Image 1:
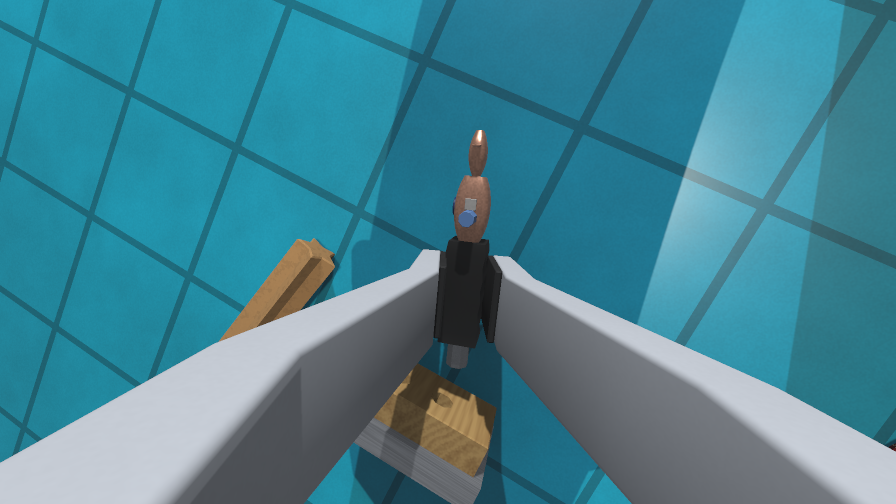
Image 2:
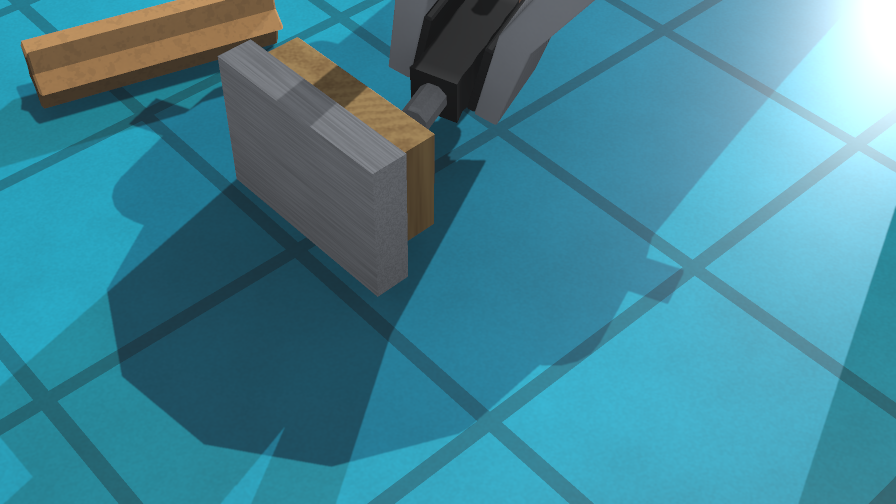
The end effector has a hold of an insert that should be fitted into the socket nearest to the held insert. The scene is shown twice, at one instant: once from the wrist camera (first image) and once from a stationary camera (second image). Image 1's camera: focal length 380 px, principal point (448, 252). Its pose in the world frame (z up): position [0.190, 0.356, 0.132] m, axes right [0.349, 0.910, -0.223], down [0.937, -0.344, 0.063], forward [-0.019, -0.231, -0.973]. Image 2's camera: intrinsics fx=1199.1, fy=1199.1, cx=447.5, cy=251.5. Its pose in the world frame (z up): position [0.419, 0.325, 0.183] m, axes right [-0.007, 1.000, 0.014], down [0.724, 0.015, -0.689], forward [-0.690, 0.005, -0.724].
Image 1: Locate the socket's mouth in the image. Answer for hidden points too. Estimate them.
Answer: (442, 399)

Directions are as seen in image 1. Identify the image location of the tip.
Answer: (456, 363)

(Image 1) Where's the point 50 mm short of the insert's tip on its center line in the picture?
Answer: (472, 206)

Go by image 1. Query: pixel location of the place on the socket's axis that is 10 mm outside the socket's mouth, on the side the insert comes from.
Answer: (455, 372)

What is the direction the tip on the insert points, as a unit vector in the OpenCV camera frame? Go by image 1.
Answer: [-0.09, 0.98, 0.20]

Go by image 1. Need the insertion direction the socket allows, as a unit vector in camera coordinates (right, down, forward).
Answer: [-0.41, 0.90, 0.15]

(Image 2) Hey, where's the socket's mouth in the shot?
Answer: (377, 131)

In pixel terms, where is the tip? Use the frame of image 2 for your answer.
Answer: (413, 121)

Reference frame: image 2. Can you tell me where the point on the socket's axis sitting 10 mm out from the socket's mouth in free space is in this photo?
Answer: (413, 110)

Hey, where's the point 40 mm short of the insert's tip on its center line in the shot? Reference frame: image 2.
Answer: (497, 10)

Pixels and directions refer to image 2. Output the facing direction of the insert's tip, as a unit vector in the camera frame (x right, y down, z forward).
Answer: [-0.47, 0.70, -0.53]

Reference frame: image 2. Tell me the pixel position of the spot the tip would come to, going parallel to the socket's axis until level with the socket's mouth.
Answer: (375, 144)

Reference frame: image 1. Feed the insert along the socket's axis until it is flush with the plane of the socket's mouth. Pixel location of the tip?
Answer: (442, 392)

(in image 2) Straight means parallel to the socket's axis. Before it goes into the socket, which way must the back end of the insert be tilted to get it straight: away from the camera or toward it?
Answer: The back end must be tilted 8° toward the camera.

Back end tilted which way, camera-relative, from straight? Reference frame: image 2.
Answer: Away from the camera.

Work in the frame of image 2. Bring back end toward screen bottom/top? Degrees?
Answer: Toward screen bottom, 18°

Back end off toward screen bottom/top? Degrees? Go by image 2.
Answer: Toward screen top, 18°

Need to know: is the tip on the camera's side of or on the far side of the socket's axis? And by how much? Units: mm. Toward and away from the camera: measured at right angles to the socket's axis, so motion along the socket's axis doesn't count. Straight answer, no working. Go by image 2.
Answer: far side, 4.0 mm

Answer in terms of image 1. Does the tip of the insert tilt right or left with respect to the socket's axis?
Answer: right

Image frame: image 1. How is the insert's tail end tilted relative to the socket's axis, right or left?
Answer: left
